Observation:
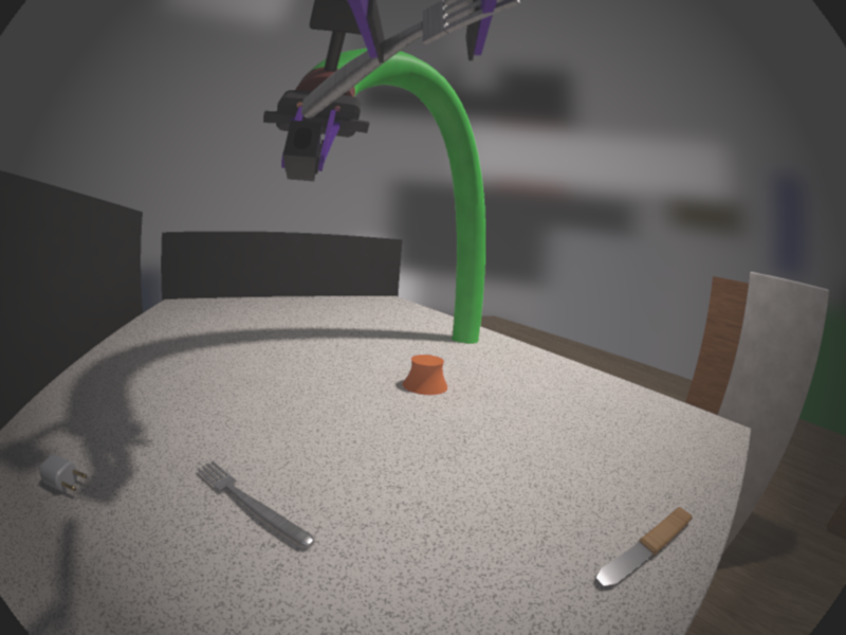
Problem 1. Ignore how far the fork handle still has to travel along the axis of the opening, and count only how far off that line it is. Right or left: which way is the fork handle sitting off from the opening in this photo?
right
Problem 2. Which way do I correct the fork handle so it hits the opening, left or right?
left
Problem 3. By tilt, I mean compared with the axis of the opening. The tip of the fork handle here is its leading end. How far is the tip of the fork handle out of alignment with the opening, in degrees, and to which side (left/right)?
27 degrees, left
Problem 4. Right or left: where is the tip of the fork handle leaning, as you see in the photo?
left
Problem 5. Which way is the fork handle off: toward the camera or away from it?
Away from the camera, 7.1 mm.
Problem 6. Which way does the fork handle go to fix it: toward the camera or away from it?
Toward the camera, 7.1 mm.
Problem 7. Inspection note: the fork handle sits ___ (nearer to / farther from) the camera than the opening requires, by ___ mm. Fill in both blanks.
Farther from, 7.1 mm
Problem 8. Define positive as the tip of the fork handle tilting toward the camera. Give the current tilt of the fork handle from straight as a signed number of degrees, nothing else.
-7
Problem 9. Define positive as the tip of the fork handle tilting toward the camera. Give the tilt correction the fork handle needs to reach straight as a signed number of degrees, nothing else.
7
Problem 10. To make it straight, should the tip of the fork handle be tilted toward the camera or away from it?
The tip should be tilted 7° toward the camera.
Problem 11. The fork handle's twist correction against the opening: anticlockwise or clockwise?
The twist correction is clockwise.
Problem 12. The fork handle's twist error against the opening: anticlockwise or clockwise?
The twist error is anticlockwise.
